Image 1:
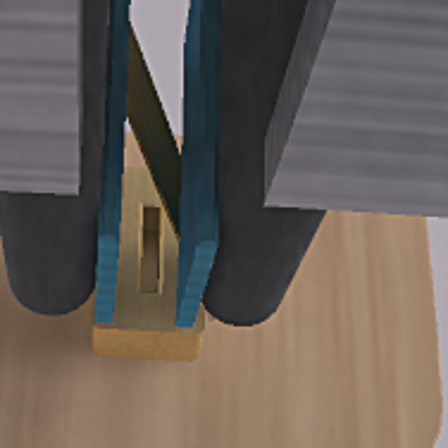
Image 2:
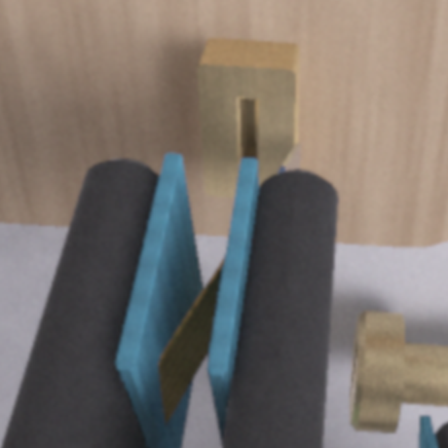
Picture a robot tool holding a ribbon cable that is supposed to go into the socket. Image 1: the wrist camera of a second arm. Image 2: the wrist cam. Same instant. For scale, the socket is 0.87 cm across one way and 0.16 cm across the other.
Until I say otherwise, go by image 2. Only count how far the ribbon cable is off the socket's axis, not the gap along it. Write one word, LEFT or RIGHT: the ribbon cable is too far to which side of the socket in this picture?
RIGHT

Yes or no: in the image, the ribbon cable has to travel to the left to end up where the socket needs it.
Yes

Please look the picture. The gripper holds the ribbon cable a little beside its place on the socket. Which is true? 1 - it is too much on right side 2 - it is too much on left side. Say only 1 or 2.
1

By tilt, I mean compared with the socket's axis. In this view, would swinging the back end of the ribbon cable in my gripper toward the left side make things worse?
Yes

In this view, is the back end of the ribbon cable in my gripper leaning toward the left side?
Yes

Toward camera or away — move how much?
2.9 mm toward the camera.

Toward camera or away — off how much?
2.9 mm away from the camera.
